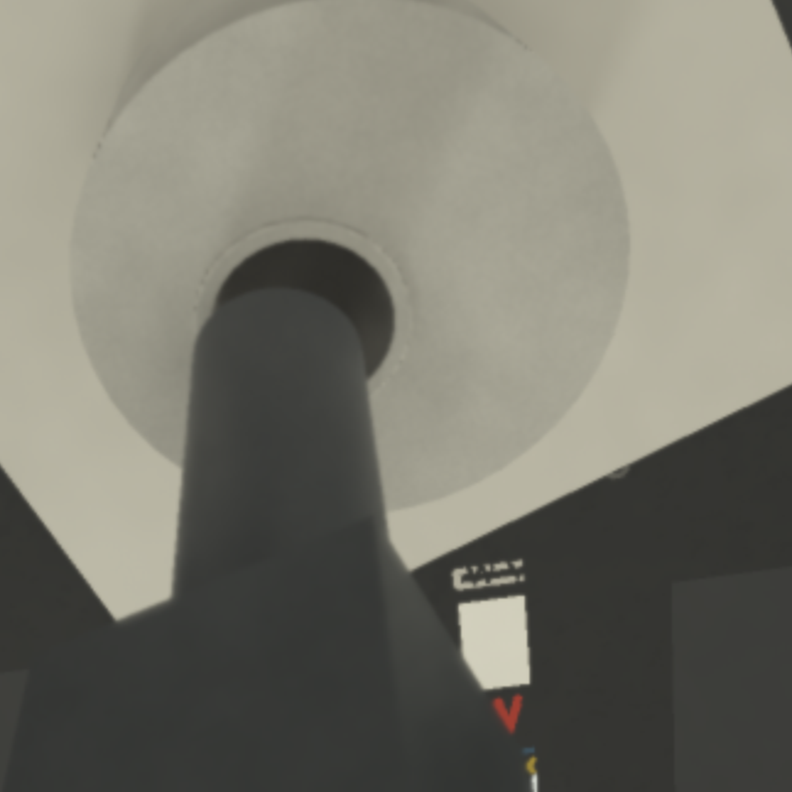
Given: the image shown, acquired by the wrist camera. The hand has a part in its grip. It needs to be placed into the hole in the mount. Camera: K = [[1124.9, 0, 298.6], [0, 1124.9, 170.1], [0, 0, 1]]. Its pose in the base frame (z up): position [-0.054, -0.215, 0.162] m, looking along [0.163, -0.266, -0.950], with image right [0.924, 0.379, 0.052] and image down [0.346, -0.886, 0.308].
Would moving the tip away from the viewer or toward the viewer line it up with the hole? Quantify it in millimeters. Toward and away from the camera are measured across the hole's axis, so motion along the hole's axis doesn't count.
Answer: 3.8 mm toward
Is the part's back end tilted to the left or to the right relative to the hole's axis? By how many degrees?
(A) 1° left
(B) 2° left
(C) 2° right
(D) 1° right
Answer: B
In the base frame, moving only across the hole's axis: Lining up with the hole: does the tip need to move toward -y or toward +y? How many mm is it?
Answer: 5.4 mm +y
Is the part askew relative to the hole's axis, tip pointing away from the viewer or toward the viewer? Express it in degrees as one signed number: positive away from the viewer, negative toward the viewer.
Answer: -8
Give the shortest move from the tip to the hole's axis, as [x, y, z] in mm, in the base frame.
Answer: [2.2, 5.4, 0.0]
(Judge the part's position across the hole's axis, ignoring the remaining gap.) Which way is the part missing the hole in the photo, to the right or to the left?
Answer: It's missing it to the left.
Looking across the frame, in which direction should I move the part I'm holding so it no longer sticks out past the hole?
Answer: To the right.
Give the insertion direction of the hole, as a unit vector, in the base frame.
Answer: [0.00, 0.00, -1.00]
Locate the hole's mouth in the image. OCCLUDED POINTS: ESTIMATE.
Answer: [303, 324]
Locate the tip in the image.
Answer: [277, 360]
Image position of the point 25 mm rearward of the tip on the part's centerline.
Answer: [280, 472]
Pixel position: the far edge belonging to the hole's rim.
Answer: [311, 406]
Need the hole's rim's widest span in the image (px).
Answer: 185
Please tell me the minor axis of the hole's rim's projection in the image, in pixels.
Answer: 167
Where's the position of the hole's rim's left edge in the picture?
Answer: [211, 334]
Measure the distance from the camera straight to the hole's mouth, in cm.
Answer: 17.4 cm
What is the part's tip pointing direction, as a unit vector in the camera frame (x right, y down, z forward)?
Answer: [-0.03, -0.43, 0.90]
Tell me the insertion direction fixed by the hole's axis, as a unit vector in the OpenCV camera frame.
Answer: [-0.05, -0.31, 0.95]
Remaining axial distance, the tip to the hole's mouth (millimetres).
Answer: 3.6 mm
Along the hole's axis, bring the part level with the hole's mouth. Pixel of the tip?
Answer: [276, 349]
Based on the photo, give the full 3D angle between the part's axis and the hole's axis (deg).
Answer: 8
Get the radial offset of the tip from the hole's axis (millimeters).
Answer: 5.8
